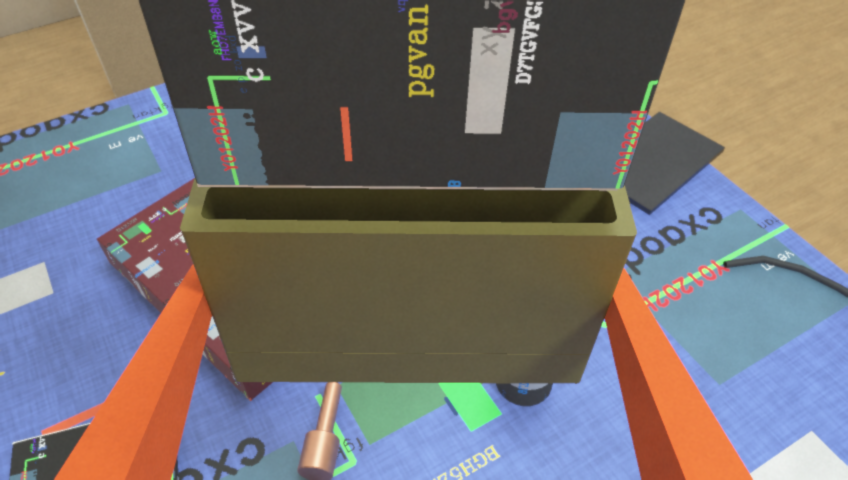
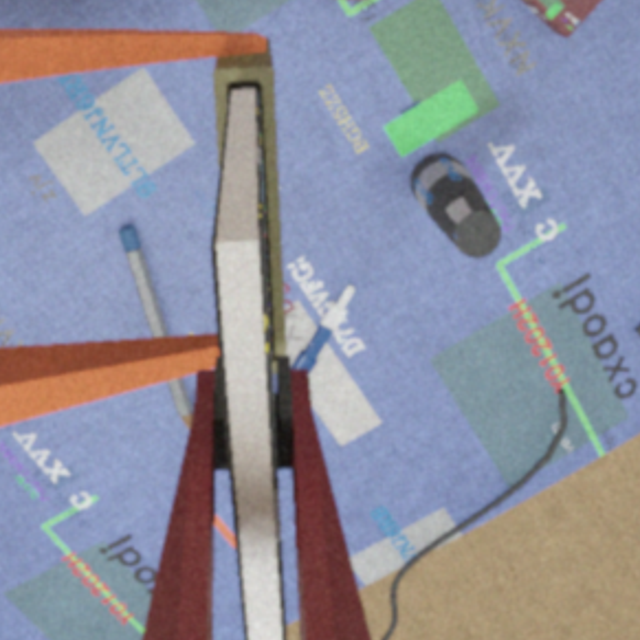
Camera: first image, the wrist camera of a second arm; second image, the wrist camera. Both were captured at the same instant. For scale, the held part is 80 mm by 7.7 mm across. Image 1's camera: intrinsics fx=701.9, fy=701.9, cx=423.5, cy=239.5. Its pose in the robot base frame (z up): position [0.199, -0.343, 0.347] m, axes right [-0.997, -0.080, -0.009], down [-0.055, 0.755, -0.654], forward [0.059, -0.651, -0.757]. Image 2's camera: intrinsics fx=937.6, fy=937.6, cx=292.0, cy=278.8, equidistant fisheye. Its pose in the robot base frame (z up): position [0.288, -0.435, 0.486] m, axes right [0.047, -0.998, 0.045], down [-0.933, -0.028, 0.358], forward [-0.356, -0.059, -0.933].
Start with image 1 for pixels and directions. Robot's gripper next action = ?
It's lined up and straight, so push it straight in.
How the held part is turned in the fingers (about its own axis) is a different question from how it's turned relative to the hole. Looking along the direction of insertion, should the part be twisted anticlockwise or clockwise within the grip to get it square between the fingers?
clockwise
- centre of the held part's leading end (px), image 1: [411, 177]
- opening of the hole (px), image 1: [410, 203]
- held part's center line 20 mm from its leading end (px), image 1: [412, 93]
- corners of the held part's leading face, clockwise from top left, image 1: [206, 165], [614, 169], [620, 190], [200, 186]
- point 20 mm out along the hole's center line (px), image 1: [411, 126]
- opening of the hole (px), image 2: [252, 230]
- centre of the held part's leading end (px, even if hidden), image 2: [251, 240]
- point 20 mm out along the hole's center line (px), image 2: [252, 257]
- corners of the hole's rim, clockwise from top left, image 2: [225, 81], [262, 79], [276, 364], [243, 365]
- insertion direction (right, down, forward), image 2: [-0.04, -0.39, 0.92]
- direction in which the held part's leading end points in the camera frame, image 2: [-0.04, -0.38, 0.92]
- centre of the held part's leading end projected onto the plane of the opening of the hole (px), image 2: [251, 231]
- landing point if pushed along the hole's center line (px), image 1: [411, 204]
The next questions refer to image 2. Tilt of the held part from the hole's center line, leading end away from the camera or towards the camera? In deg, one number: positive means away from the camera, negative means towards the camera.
0
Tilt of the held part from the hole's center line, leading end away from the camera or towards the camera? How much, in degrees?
0°
